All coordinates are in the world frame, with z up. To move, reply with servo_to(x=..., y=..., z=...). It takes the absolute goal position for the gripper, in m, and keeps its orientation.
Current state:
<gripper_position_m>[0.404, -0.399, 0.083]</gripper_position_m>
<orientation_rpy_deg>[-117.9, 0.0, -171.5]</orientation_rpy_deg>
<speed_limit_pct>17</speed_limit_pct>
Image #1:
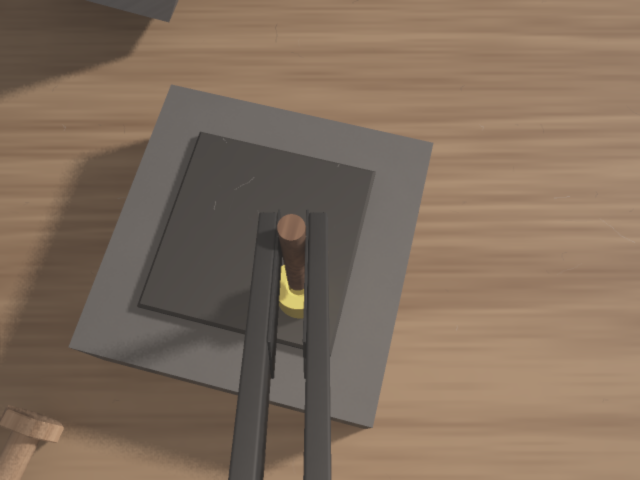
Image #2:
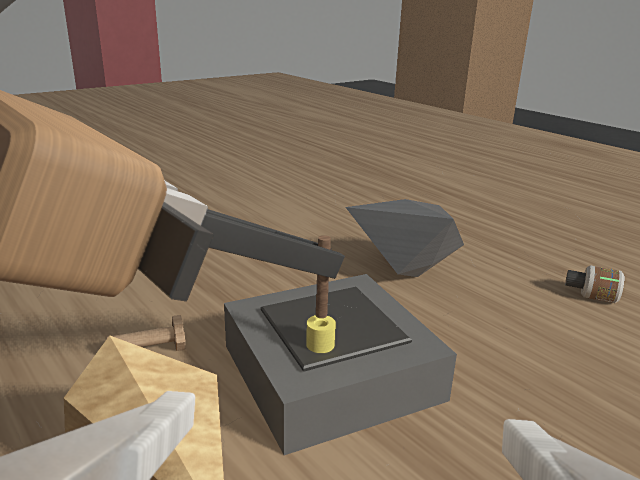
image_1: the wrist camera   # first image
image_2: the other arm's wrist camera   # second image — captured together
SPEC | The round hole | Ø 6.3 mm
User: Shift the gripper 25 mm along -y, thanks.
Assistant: servo_to(x=0.404, y=-0.424, z=0.083)
